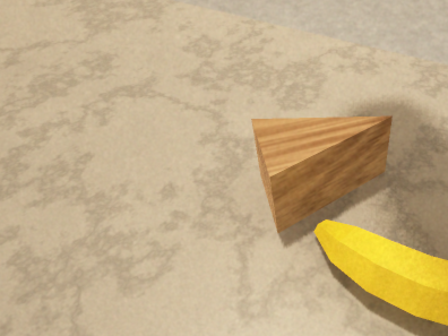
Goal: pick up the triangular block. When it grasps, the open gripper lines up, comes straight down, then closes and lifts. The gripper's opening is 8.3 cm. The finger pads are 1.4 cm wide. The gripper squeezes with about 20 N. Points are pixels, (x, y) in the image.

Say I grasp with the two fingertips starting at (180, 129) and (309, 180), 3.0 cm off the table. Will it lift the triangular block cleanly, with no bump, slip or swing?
No.
